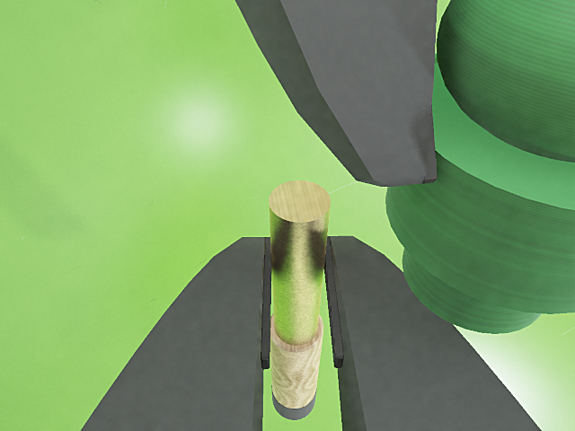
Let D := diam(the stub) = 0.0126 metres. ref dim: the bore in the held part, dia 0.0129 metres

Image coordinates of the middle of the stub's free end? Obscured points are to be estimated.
(299, 200)
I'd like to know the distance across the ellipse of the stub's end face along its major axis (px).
62 px
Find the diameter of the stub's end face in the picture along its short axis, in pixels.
42 px
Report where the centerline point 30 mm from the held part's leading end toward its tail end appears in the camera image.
(549, 119)
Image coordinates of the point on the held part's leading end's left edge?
(402, 256)
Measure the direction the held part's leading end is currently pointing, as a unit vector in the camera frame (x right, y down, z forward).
[0.02, 0.70, 0.72]
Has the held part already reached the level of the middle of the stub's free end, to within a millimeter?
yes
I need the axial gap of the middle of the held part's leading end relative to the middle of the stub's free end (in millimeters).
0.8 mm
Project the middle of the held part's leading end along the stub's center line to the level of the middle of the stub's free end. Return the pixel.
(469, 275)
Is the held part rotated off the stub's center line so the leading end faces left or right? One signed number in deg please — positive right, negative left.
0.9
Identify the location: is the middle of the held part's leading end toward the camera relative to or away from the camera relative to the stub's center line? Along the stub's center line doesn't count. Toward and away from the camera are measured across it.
toward
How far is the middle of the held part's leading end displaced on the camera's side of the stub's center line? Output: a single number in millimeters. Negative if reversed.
8.9
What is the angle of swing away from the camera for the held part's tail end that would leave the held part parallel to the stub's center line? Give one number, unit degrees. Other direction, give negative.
1.2
